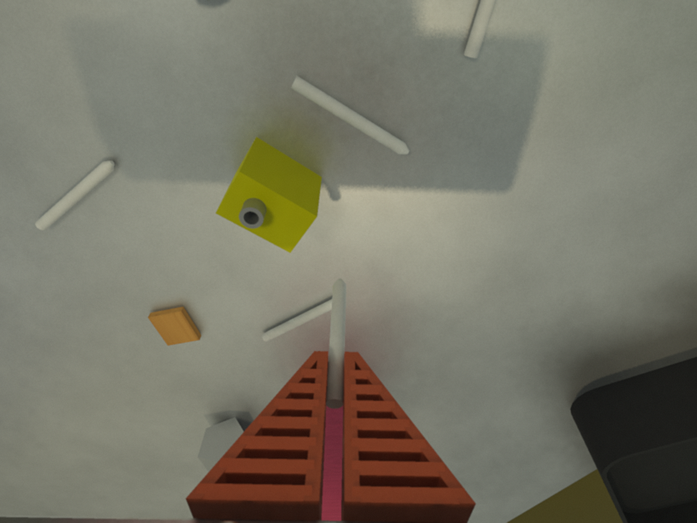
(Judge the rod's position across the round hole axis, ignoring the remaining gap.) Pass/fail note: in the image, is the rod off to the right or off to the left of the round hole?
Off to the right
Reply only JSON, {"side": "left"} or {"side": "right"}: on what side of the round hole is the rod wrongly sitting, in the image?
{"side": "right"}
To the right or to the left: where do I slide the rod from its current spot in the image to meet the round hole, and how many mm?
To the left, 32.0 mm
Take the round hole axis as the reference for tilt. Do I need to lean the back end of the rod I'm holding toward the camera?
Yes.
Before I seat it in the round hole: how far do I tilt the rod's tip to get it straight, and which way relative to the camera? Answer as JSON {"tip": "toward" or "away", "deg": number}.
{"tip": "away", "deg": 4}
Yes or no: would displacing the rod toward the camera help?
Yes
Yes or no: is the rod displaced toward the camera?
No
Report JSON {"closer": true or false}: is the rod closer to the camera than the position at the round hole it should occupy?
{"closer": false}
